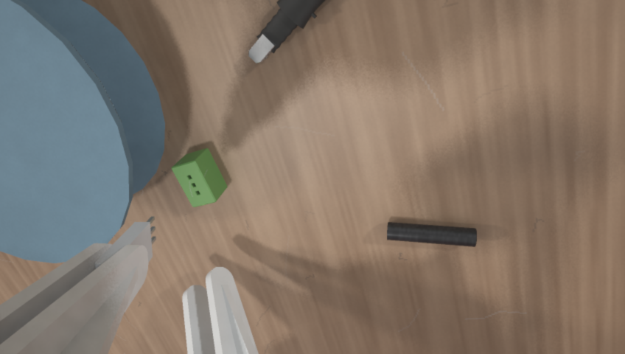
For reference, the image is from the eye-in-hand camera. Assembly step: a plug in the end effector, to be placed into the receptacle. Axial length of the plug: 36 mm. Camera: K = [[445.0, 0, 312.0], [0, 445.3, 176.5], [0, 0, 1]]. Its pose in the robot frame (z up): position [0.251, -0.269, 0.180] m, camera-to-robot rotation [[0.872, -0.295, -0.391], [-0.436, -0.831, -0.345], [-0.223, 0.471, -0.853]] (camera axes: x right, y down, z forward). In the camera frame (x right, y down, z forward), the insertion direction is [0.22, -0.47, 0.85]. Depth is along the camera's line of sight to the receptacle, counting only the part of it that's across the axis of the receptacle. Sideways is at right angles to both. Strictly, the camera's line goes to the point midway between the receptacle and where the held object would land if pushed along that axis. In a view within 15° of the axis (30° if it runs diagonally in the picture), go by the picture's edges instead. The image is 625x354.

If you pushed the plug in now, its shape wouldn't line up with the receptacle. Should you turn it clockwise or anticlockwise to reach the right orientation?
Turn it anticlockwise.
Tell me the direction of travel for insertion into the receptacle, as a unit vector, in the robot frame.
[0.00, 0.00, -1.00]
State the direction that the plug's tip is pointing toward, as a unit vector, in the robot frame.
[-0.30, -0.09, -0.95]
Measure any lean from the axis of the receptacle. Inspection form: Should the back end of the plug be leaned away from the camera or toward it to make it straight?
The back end should be leaned 18° away from the camera.
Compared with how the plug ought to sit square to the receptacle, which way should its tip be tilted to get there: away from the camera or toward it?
Toward it
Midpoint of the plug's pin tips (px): (153, 227)
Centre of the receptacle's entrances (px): (193, 185)
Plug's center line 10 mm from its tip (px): (142, 240)
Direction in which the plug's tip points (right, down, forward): [-0.01, -0.28, 0.96]
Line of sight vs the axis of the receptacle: 41°
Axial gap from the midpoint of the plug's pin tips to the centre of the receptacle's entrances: 28.6 mm
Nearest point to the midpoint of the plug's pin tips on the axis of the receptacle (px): (153, 228)
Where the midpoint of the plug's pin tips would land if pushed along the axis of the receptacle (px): (193, 185)
